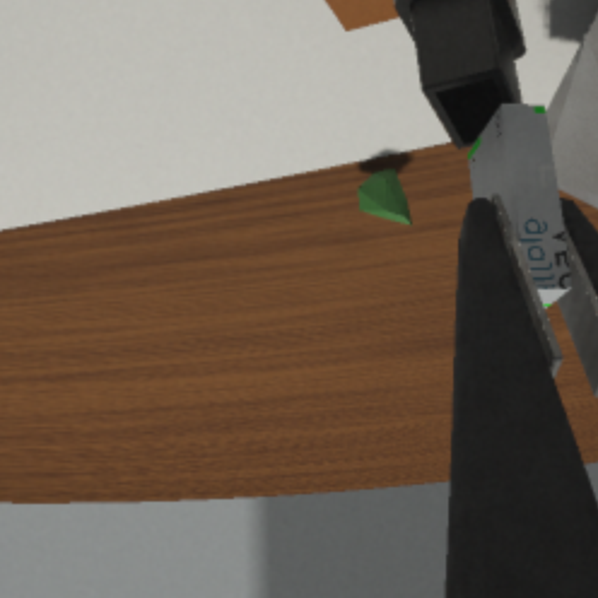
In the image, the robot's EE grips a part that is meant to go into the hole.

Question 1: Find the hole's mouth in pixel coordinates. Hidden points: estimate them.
(477, 113)
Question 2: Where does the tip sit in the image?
(504, 129)
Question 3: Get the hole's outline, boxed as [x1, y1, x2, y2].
[434, 78, 516, 144]
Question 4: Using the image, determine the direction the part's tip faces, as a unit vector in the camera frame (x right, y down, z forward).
[0.00, -0.88, 0.48]
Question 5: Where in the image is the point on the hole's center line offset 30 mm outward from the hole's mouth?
(507, 330)
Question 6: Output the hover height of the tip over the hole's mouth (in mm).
1.3 mm
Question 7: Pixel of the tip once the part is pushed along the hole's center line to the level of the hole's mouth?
(503, 120)
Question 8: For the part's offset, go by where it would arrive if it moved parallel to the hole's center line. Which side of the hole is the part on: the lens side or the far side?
the far side
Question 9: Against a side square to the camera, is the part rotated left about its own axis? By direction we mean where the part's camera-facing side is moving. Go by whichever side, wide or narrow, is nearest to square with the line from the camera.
No
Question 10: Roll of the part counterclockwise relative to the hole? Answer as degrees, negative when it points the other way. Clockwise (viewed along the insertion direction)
-30
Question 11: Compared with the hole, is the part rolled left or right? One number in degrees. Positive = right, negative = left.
30
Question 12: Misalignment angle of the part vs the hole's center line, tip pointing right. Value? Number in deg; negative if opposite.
1
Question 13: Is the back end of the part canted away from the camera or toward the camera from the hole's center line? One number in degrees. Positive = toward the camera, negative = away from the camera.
-1
